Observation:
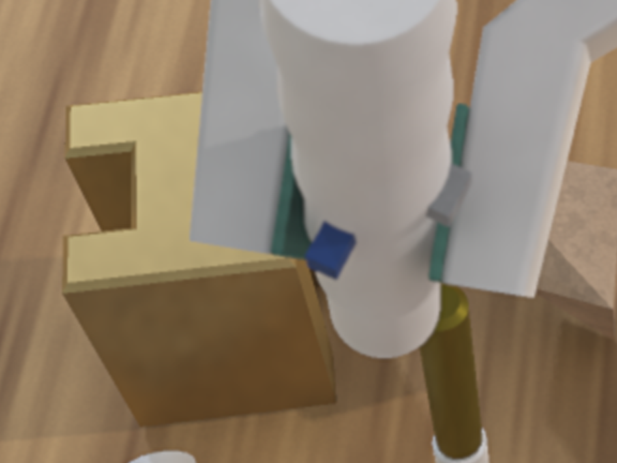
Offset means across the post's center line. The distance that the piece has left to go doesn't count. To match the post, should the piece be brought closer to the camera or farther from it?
Farther
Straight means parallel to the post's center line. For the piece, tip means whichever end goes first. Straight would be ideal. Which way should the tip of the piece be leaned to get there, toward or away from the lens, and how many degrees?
Toward the lens, 11.9°
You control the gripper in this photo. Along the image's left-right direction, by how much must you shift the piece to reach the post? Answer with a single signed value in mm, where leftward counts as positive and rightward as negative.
-7.2 mm
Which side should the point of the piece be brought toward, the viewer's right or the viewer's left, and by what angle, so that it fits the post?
The viewer's right, 2.5°
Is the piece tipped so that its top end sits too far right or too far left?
right
